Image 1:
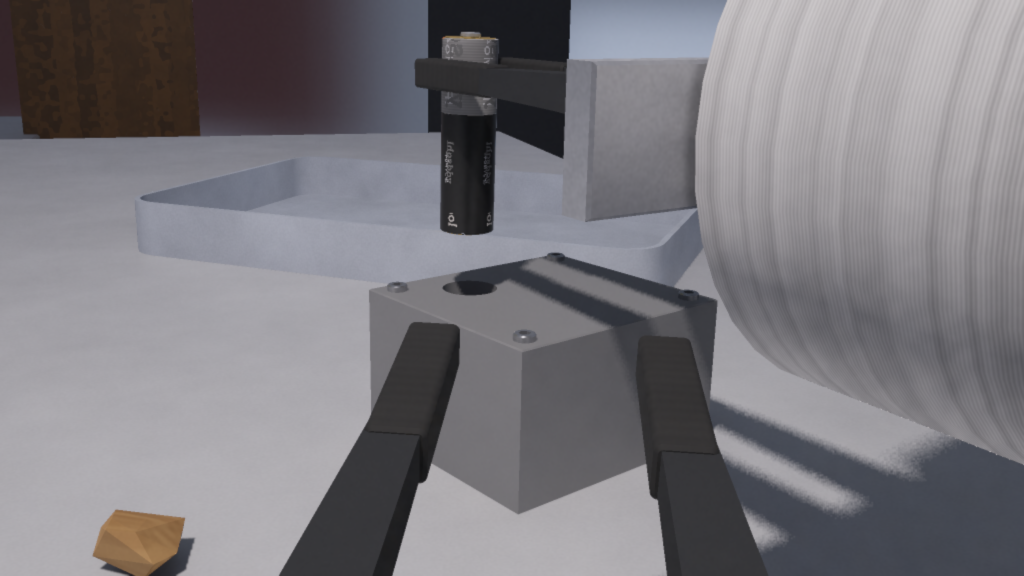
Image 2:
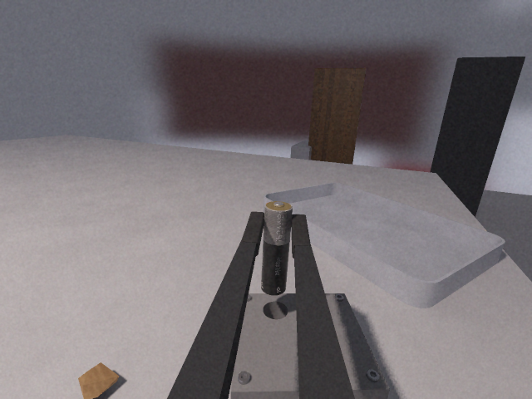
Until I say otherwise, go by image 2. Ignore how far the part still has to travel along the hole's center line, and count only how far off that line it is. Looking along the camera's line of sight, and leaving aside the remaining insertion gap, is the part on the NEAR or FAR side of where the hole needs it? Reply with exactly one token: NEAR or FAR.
NEAR
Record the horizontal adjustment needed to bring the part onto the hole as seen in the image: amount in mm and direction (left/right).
1.9 mm right
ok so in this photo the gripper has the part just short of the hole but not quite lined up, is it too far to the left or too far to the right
too far to the left
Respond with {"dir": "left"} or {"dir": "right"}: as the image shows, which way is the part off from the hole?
{"dir": "left"}
